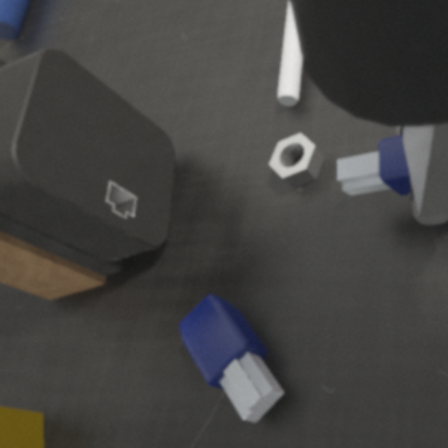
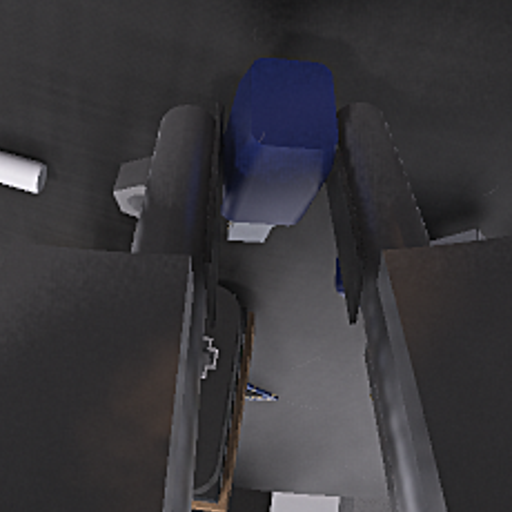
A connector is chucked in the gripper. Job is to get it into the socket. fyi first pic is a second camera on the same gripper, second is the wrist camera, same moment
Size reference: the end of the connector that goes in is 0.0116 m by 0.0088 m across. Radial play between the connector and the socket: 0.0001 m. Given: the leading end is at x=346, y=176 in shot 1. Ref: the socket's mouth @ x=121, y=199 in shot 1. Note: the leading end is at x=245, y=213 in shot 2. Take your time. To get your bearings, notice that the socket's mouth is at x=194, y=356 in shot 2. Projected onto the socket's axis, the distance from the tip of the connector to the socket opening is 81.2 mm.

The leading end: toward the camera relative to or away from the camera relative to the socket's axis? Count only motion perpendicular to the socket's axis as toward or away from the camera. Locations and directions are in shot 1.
toward
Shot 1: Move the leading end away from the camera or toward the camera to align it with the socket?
away
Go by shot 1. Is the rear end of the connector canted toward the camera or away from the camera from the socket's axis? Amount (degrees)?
9.9° toward
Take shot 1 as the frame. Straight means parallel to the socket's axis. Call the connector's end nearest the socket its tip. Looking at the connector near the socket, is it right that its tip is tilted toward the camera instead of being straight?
No
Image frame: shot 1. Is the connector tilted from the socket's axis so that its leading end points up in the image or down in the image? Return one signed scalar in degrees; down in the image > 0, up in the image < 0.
-5.8
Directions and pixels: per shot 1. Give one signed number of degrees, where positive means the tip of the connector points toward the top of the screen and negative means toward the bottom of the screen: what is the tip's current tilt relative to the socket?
5.8
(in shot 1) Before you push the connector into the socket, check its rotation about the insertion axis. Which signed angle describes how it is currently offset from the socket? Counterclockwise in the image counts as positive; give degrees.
+7.5°
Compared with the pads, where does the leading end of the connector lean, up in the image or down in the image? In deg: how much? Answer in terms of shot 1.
10.3° up
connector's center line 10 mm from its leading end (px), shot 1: x=375, y=170
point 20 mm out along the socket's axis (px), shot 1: x=169, y=183
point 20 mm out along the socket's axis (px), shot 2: x=189, y=336
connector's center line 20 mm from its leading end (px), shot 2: x=266, y=166
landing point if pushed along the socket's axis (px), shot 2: x=246, y=341
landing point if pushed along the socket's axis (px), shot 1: x=131, y=243
